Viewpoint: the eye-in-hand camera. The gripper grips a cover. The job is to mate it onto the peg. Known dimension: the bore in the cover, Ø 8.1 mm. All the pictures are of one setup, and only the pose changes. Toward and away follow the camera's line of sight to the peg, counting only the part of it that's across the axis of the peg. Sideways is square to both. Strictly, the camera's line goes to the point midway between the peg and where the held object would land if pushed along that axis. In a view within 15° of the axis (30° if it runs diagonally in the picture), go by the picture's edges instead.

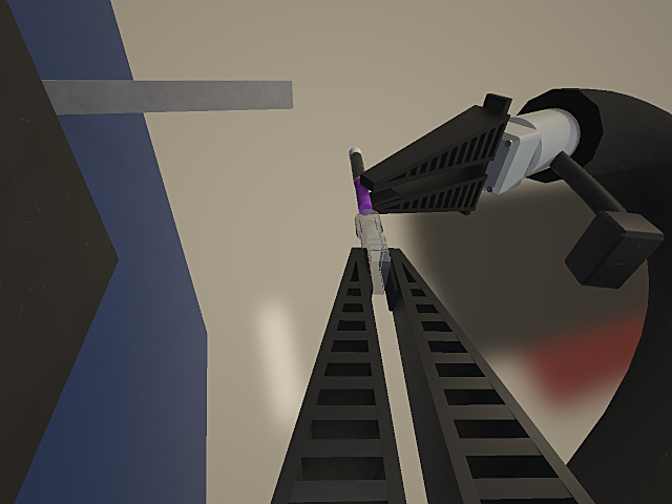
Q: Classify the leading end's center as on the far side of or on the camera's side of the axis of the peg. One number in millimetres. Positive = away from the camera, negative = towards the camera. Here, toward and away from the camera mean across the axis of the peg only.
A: 0.0

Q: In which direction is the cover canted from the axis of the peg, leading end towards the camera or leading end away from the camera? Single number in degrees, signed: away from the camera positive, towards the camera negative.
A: 0
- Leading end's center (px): (367, 219)

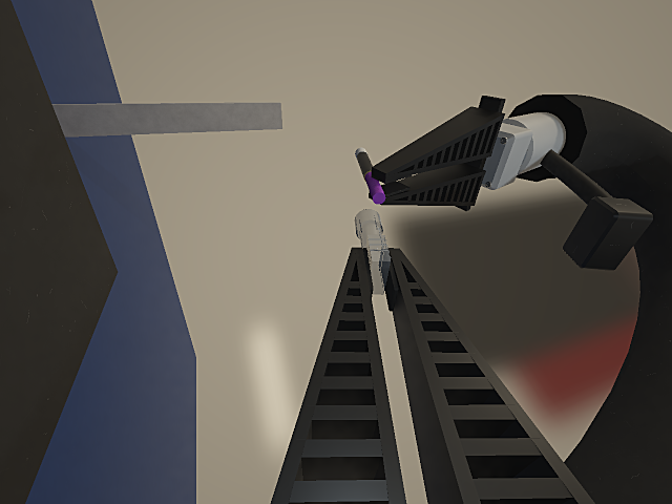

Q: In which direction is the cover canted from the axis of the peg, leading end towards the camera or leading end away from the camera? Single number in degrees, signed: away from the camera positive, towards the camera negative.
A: -2
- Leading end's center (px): (367, 219)

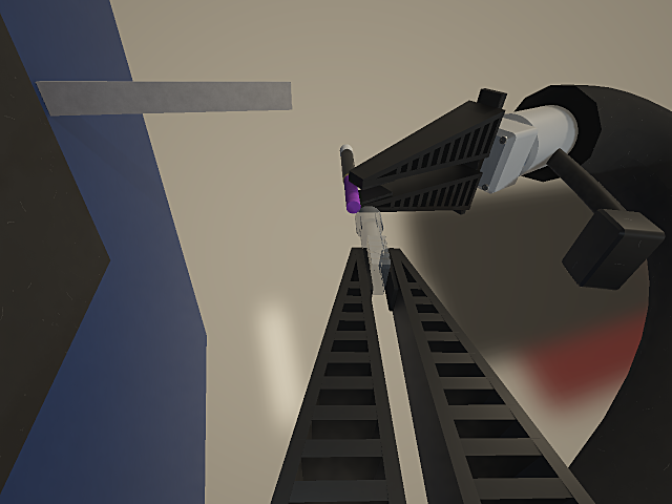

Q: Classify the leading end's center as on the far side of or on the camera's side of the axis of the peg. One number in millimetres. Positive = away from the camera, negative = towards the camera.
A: +3.7

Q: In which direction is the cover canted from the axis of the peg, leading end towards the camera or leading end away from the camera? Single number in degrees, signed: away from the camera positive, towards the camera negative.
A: -4
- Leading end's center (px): (367, 216)

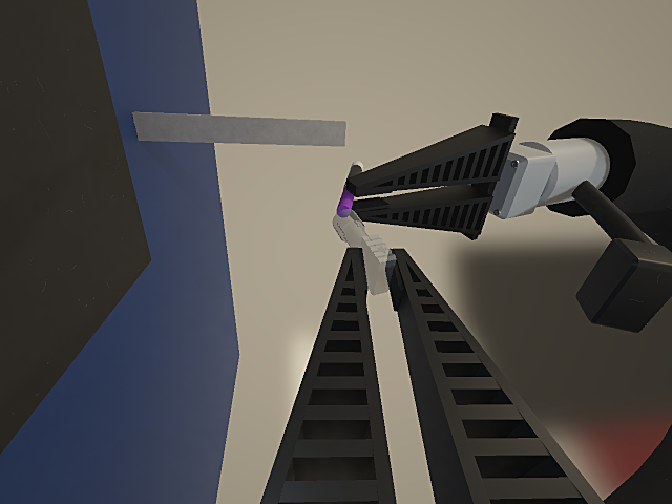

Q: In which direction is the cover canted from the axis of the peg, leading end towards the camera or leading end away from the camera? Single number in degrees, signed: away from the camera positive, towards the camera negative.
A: -1
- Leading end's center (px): (344, 219)

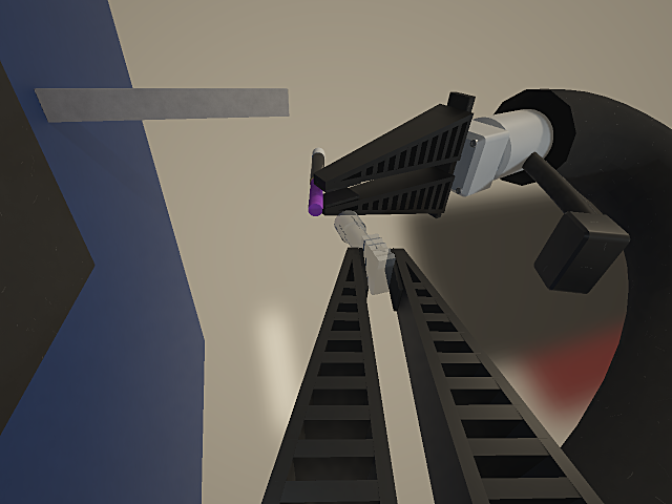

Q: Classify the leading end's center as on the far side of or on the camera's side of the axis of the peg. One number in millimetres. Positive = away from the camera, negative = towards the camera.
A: +4.4

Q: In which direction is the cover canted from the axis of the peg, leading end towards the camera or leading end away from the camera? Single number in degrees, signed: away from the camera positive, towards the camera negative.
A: -1
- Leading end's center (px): (346, 221)

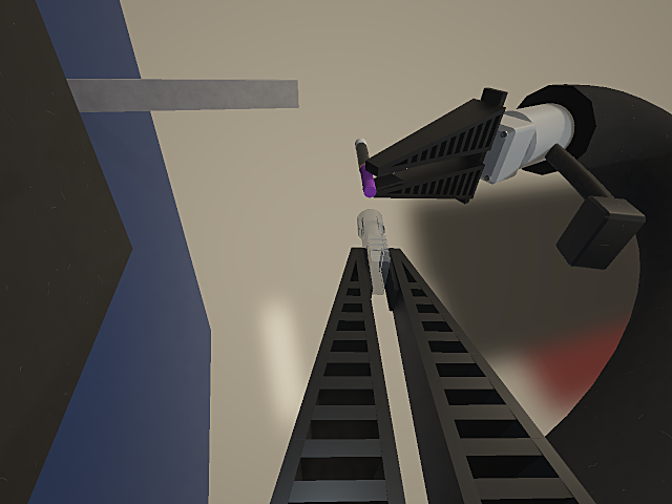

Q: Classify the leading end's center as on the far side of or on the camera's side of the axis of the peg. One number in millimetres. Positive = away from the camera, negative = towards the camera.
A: -0.8

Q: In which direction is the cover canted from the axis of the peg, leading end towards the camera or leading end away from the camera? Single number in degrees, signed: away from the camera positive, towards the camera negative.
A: 0
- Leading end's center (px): (369, 219)

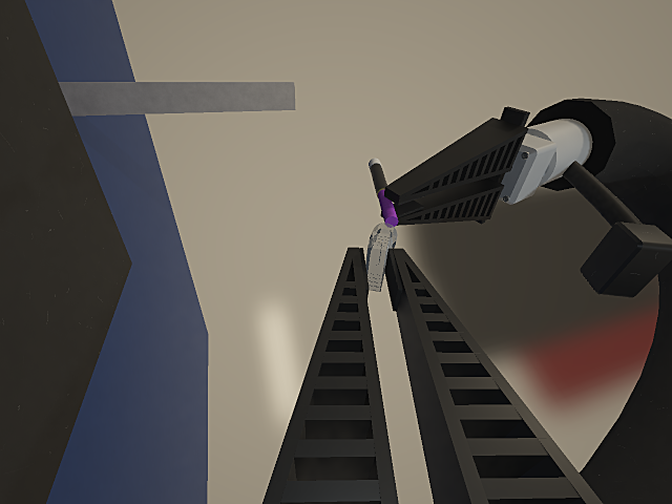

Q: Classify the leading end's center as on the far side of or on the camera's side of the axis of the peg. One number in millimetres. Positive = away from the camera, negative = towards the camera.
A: -2.1

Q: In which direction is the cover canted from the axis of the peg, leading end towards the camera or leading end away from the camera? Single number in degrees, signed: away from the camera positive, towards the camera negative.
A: +20
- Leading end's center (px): (384, 234)

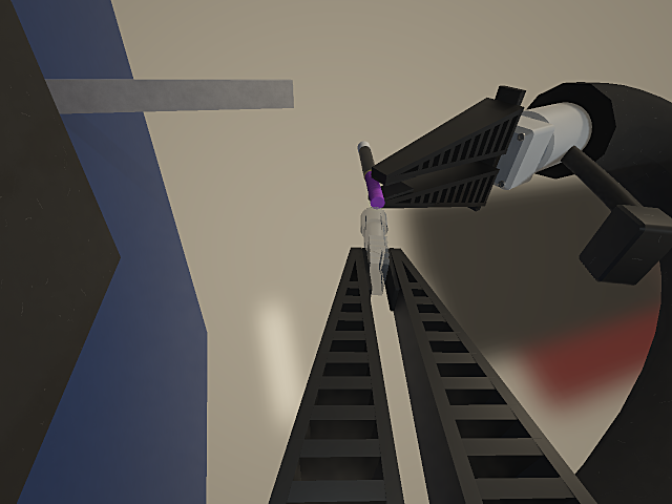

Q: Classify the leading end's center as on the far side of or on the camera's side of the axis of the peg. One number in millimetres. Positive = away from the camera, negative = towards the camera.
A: +2.6

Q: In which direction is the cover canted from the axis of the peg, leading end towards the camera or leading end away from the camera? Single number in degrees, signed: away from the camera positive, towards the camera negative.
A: -2
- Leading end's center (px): (373, 217)
